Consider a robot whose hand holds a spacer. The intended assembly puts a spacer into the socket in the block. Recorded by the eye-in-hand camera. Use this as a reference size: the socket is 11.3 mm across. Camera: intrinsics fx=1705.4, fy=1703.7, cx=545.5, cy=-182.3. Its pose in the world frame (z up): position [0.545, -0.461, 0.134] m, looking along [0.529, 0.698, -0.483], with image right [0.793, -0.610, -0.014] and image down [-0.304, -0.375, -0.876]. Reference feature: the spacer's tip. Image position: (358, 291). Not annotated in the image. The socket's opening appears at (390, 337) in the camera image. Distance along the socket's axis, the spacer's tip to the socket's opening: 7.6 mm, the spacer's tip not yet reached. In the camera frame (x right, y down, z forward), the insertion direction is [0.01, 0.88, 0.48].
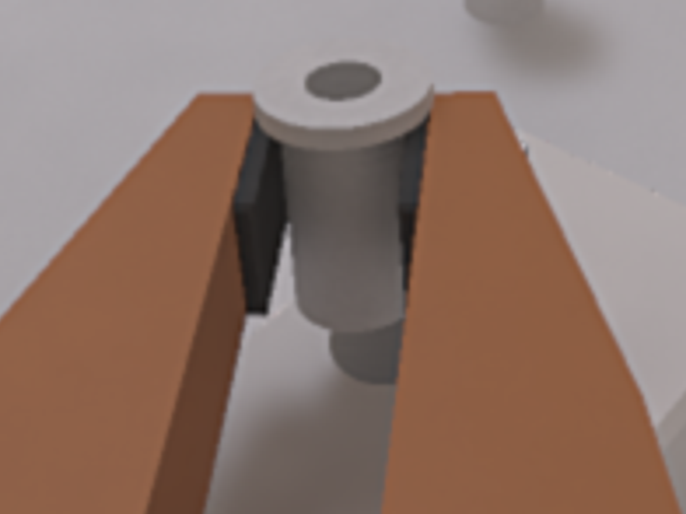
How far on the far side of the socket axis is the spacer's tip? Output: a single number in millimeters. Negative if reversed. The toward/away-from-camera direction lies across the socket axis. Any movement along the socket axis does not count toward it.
-2

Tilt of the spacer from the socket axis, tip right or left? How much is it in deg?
left, 1°

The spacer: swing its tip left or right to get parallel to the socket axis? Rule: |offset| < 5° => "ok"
ok

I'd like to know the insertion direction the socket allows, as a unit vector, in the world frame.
[0.00, 0.00, -1.00]

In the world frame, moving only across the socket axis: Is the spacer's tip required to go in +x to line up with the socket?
yes

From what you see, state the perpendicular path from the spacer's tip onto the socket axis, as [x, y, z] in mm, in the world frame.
[3.0, 0.3, 0.0]

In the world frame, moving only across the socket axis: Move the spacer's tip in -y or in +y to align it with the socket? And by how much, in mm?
0 mm

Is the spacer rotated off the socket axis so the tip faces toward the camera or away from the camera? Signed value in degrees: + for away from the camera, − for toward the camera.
-8

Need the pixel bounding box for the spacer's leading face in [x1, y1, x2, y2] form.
[295, 254, 421, 332]

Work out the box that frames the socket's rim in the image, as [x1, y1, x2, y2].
[328, 292, 453, 385]

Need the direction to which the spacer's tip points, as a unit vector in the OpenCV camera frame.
[0.02, 0.93, 0.36]

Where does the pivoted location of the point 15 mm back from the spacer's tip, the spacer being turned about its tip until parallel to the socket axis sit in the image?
(346, 158)

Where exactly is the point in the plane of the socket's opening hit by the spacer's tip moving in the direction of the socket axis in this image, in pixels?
(364, 354)
